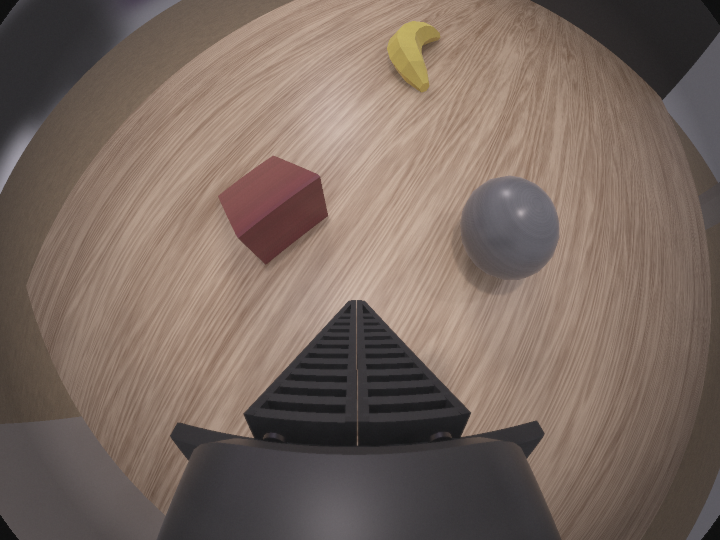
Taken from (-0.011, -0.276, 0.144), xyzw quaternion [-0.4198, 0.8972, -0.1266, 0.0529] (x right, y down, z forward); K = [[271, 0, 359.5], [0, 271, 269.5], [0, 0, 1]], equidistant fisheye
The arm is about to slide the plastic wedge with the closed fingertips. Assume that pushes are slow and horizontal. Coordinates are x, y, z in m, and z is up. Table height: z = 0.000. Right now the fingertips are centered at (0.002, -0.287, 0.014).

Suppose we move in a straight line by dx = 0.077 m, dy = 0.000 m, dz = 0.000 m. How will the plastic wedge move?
It slides along with almost no turn.

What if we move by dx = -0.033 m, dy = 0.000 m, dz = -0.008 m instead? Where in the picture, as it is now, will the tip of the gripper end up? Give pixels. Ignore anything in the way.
(399, 360)

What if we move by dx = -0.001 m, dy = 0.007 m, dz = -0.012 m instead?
(348, 321)
